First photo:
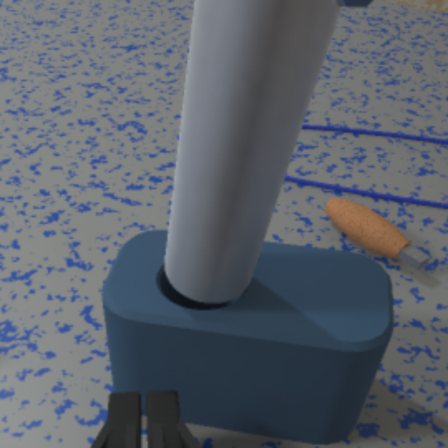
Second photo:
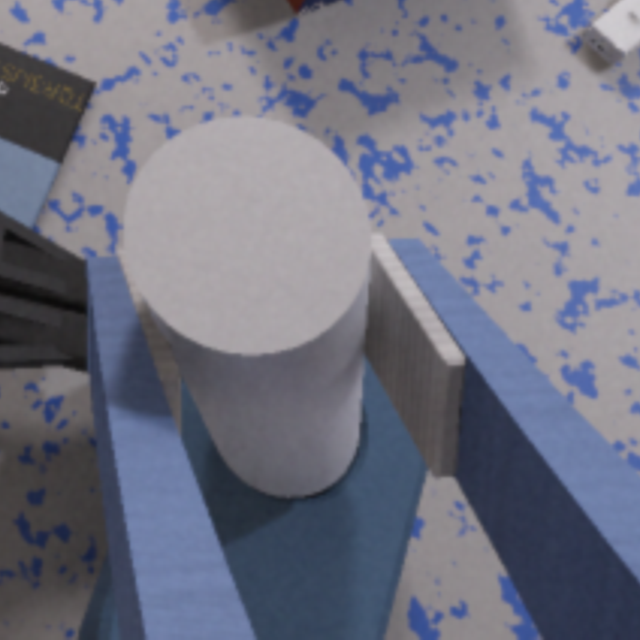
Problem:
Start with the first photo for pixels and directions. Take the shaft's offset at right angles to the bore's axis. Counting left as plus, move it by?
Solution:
1 mm
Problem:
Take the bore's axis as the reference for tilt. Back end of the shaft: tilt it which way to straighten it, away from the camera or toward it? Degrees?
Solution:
Away from the camera, 13°
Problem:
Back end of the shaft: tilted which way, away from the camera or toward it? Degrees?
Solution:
Toward the camera, 13°
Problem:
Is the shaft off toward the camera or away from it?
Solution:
toward
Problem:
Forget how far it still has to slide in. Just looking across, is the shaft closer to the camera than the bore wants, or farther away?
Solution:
closer
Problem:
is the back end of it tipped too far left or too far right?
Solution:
right
